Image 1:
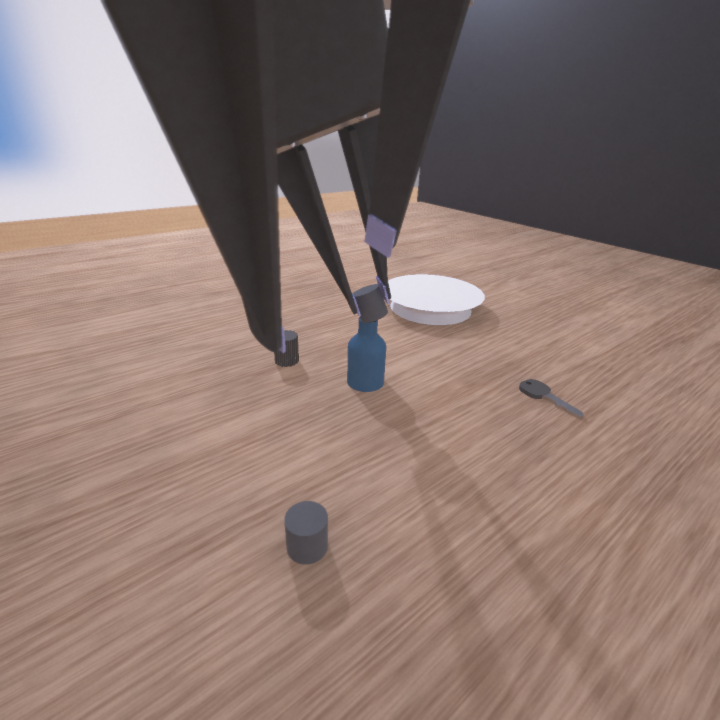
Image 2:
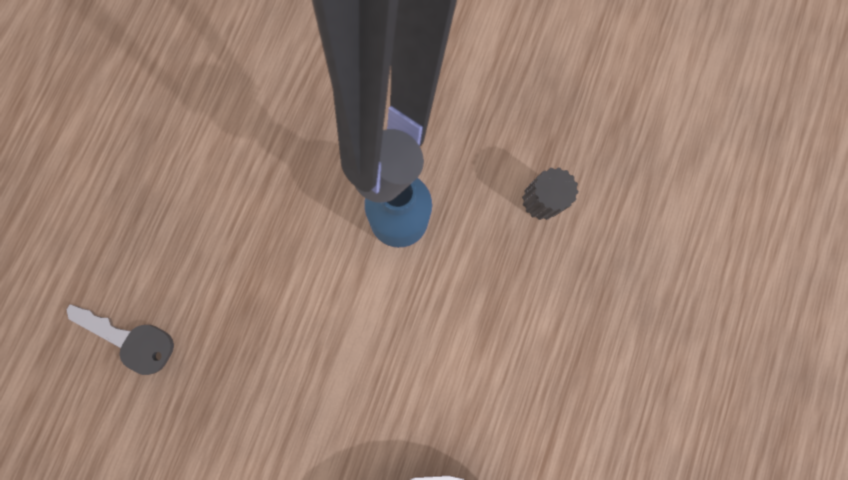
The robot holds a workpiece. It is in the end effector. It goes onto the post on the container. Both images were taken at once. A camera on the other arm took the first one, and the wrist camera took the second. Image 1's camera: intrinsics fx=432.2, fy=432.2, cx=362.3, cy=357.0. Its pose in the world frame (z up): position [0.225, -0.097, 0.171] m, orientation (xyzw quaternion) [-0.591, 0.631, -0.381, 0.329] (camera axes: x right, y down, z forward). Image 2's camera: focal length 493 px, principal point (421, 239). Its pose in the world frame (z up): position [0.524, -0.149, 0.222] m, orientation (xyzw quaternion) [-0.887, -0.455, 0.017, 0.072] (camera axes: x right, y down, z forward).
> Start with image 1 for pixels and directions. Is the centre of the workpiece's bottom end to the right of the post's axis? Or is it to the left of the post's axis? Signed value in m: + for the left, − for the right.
-0.004
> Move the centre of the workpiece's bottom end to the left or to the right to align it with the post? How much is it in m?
left, 0.004 m
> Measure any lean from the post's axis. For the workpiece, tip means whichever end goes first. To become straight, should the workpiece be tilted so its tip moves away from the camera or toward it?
It should be tilted so its tip moves away from the camera.
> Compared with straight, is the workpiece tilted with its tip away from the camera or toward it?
It's tilted with its tip toward the camera.
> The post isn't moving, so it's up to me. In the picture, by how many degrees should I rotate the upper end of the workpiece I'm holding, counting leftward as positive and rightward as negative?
-23°
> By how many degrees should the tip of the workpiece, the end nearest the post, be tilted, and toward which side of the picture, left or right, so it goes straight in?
23° to the left
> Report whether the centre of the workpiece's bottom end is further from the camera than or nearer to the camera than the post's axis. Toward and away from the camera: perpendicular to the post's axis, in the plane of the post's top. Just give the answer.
nearer
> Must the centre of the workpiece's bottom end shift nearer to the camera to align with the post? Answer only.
no
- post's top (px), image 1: (368, 318)
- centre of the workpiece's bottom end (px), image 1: (374, 316)
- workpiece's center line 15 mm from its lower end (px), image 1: (367, 295)
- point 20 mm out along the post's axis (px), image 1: (369, 290)
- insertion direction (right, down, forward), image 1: [-0.03, 0.87, 0.49]
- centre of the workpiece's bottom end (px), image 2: (377, 177)
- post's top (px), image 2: (397, 192)
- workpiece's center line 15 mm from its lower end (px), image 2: (392, 160)
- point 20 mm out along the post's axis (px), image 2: (396, 176)
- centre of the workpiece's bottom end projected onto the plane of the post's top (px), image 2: (377, 180)
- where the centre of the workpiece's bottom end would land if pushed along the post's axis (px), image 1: (374, 323)
